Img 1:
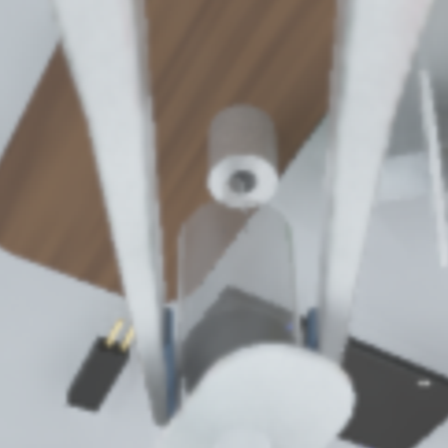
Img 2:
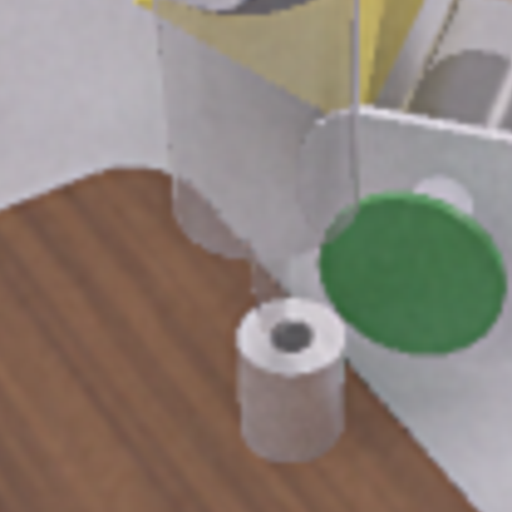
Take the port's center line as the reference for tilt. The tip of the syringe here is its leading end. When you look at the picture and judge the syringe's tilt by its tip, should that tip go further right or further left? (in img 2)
The tip should go further left.
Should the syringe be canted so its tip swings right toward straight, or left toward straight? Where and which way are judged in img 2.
Left
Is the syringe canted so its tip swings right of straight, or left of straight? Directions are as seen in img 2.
Right
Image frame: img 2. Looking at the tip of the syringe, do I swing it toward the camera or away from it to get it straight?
Away
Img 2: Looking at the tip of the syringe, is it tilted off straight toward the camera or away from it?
Toward
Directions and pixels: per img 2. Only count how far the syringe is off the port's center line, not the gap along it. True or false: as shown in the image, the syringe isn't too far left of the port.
False
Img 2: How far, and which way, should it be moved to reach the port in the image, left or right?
2 mm right
